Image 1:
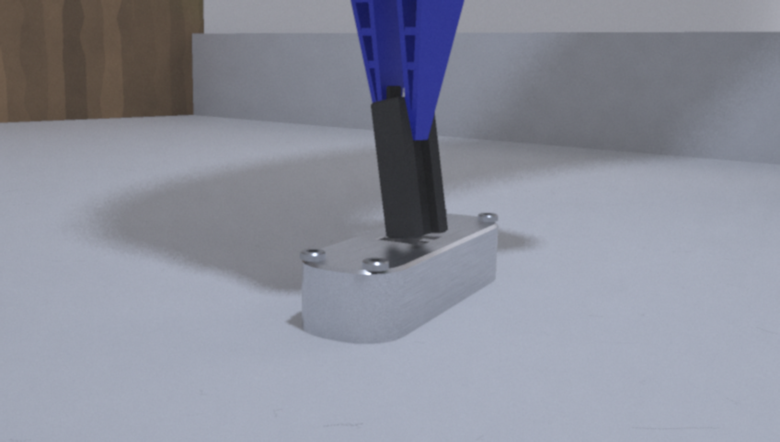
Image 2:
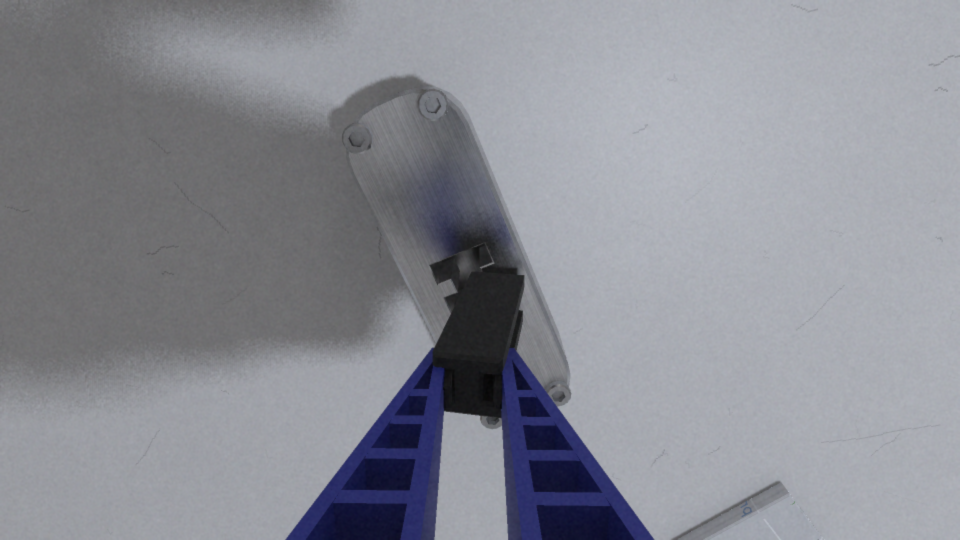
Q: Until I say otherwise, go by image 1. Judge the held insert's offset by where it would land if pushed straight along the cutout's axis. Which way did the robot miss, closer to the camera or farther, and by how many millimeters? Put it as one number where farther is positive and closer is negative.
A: -8 mm
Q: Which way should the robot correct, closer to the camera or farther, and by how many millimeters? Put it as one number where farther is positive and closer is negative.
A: +8 mm
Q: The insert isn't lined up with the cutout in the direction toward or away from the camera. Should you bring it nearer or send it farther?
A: Farther
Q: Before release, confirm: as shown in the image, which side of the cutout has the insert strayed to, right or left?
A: Right
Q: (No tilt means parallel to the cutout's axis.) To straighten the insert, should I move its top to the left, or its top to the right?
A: Top to the right
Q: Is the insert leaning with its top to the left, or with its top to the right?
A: Top to the left
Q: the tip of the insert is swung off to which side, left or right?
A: right
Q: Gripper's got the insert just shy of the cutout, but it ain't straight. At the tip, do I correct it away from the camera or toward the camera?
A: Away
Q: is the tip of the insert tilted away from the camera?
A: no
